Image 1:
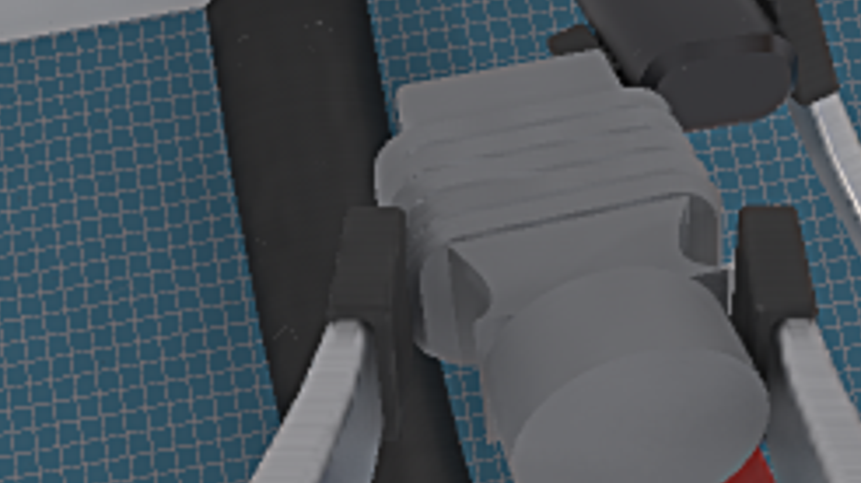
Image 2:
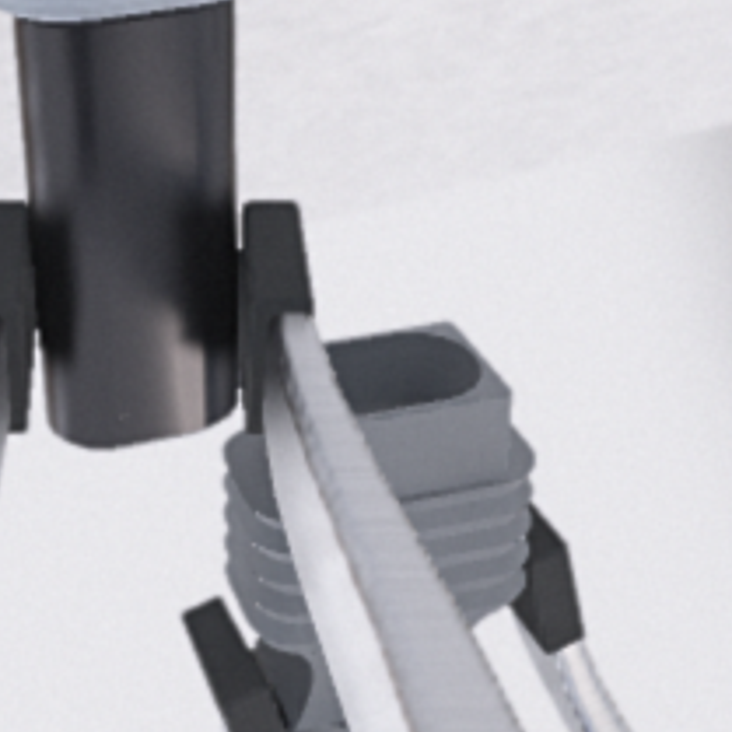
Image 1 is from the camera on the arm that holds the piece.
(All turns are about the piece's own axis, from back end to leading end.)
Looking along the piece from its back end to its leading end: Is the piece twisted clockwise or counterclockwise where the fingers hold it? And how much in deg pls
3° counterclockwise
